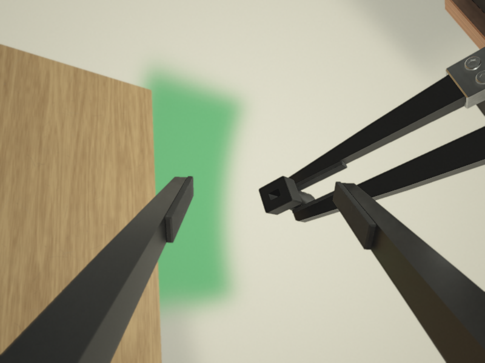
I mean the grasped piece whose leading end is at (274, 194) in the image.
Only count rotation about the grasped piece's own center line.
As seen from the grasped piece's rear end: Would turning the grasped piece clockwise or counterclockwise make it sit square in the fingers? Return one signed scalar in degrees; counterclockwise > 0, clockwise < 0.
0
